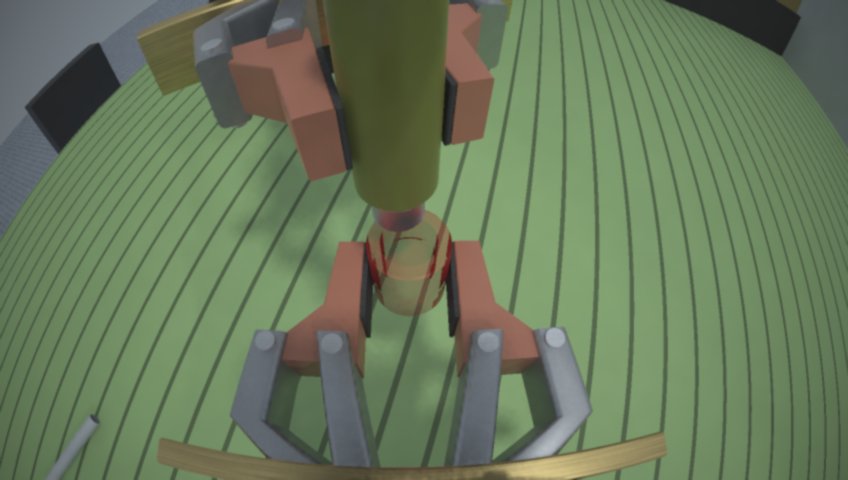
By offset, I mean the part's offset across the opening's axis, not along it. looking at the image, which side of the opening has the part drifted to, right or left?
left
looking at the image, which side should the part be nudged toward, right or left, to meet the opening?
right
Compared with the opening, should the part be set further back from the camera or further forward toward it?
Further forward
